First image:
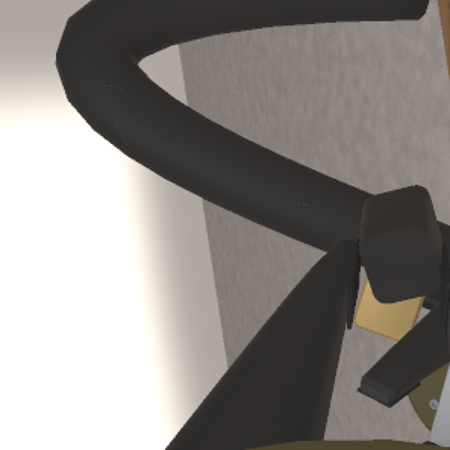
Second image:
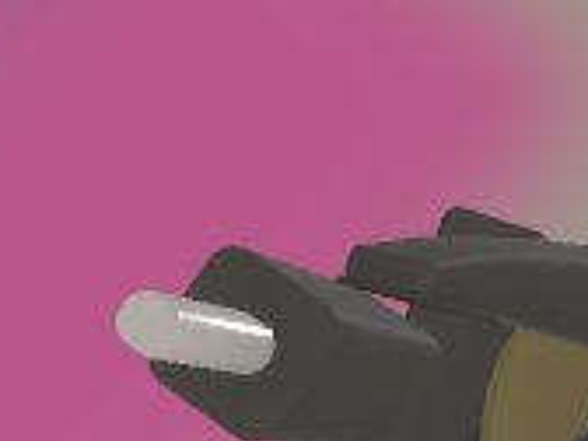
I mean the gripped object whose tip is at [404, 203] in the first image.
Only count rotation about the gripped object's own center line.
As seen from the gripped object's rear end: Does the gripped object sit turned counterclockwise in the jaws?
yes
